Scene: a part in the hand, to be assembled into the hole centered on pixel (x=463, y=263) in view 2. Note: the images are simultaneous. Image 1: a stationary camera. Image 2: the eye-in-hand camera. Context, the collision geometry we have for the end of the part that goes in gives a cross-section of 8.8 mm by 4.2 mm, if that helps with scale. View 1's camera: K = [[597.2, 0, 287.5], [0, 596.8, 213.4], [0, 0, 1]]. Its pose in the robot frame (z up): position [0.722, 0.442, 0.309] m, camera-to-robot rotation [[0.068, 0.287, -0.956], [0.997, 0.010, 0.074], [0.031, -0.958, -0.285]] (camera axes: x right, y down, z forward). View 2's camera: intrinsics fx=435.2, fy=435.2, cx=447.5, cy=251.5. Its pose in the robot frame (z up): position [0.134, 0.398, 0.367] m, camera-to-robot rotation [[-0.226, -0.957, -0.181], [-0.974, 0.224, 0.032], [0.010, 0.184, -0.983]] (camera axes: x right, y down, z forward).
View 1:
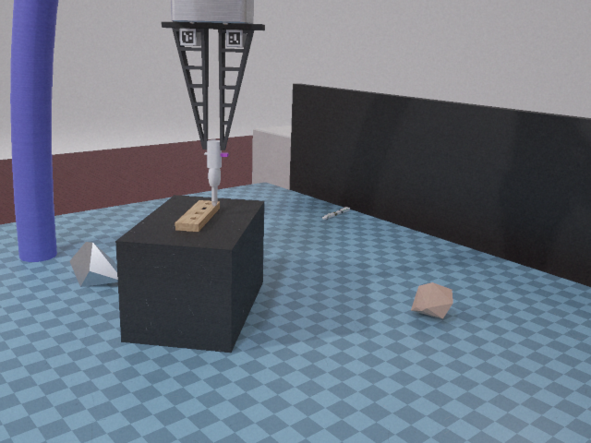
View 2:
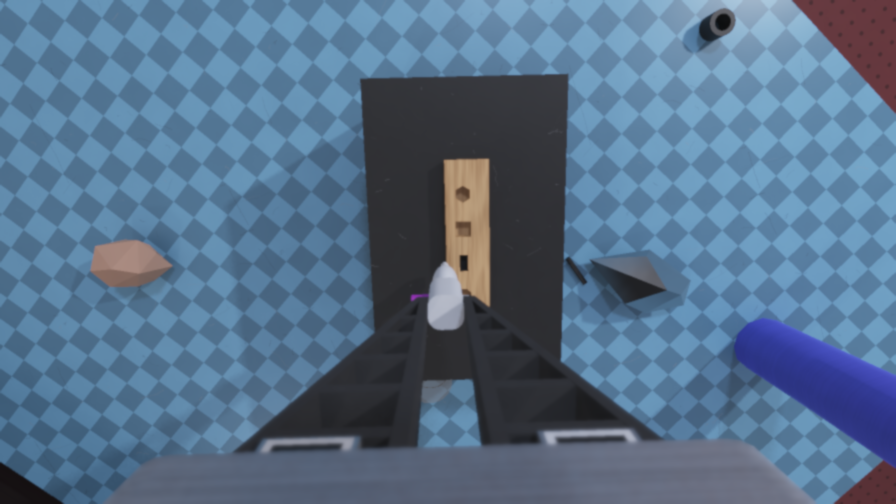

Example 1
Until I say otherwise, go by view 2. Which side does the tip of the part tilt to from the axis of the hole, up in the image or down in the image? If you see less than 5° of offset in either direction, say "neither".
neither
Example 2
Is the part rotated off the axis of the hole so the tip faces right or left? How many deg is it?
0°
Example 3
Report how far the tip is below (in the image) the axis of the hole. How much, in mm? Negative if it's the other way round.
3.8
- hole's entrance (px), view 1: (204, 208)
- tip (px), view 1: (214, 205)
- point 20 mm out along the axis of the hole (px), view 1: (204, 190)
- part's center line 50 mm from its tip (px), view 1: (214, 161)
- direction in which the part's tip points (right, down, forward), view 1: [-0.03, 0.96, 0.28]
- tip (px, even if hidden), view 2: (444, 270)
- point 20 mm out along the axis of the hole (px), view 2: (465, 271)
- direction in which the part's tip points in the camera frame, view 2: [-0.01, -0.19, 0.98]
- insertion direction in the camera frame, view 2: [-0.01, -0.18, 0.98]
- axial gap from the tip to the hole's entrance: 3.0 mm
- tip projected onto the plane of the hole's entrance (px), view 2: (444, 269)
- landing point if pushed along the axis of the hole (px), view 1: (214, 208)
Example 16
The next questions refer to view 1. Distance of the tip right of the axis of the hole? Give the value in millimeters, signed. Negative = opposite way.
11.5
